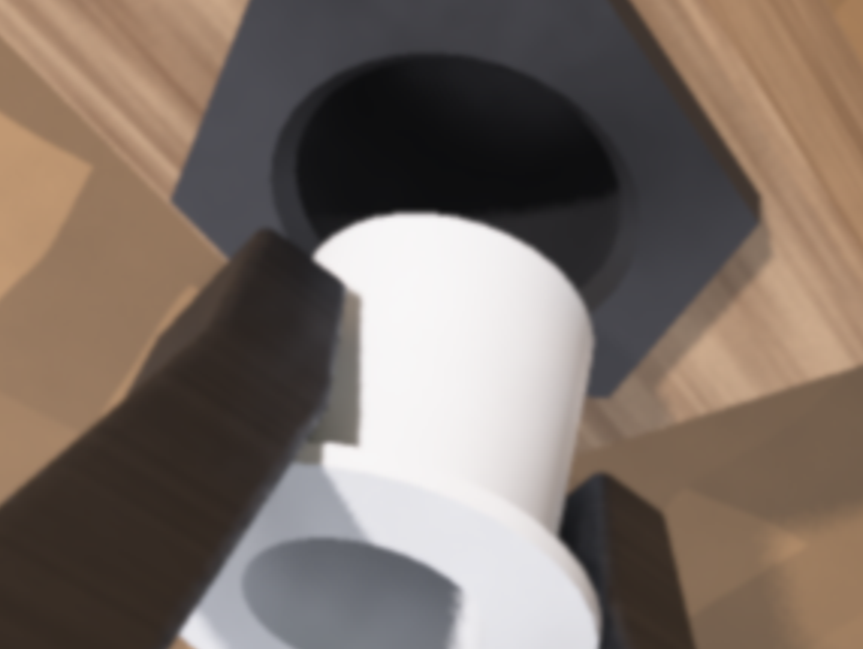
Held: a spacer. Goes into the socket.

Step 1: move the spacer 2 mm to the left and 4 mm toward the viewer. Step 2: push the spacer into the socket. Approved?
Yes. It's already straight, so go ahead.
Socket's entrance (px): (452, 212)
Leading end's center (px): (444, 328)
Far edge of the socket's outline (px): (423, 324)
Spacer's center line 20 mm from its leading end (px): (398, 489)
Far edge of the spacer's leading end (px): (419, 417)
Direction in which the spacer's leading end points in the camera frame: [0.20, -0.76, 0.62]
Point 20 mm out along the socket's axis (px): (413, 354)
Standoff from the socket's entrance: 12 mm
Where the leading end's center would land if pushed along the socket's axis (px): (466, 246)
